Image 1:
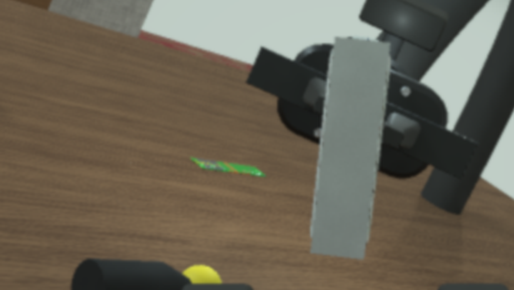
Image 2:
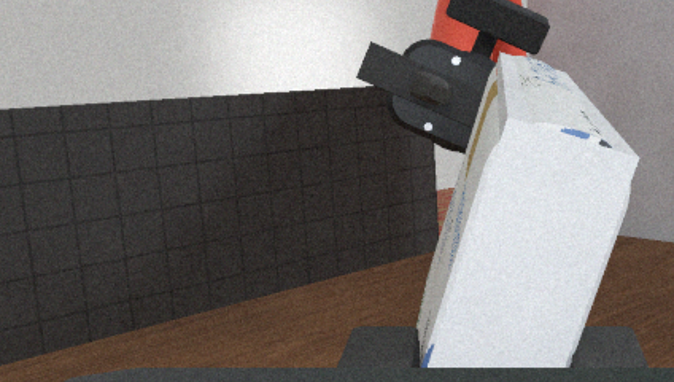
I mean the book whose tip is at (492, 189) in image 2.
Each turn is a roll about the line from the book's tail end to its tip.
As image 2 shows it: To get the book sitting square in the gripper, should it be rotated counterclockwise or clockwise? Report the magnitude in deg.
counterclockwise, 17°
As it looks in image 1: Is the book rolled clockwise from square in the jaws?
no
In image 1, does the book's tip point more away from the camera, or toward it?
toward
